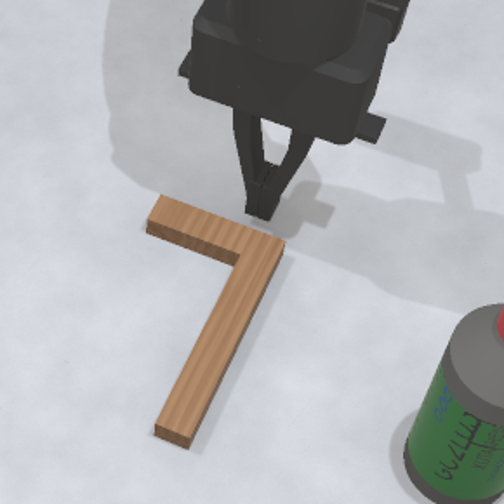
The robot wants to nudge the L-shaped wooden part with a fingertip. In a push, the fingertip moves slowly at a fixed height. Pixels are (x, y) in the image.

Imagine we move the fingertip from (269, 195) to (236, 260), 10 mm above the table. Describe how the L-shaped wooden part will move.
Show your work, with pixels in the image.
In the image, it goes mostly down.
The center of mass is at (215, 302).
The push's line passes through the center of mass.
Pushing down, through the center of mass, slides it with almost no turn.
Answer: It slides along with almost no turn.
